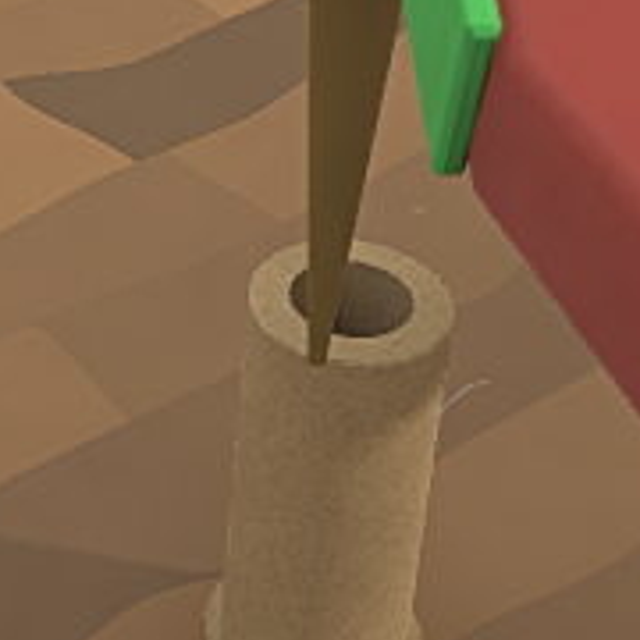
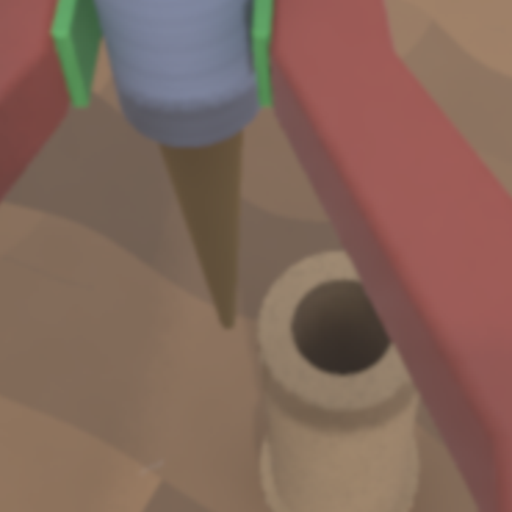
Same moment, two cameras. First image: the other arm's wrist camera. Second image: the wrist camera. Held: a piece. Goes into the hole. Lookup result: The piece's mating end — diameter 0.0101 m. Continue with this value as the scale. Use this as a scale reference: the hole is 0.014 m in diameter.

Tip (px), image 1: (316, 360)
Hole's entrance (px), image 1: (351, 298)
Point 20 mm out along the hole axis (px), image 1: (368, 150)
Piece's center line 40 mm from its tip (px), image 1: (351, 39)
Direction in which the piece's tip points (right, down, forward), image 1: [-0.01, 0.87, 0.50]
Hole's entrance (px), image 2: (342, 325)
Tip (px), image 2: (228, 322)
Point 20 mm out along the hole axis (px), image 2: (344, 252)
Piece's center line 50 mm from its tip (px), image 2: (194, 96)
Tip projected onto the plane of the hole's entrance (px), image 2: (229, 331)
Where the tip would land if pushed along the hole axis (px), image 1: (314, 379)
